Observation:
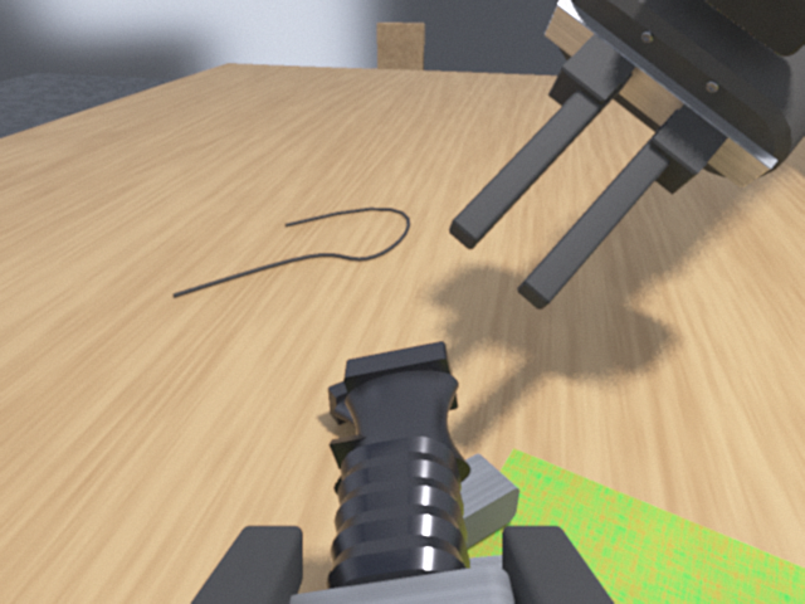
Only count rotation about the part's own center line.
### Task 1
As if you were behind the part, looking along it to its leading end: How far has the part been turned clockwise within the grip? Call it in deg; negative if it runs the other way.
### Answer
-13
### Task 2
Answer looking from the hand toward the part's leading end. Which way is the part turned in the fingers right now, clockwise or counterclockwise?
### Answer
Counterclockwise
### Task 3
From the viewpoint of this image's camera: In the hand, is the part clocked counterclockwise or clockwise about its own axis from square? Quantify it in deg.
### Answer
13° counterclockwise
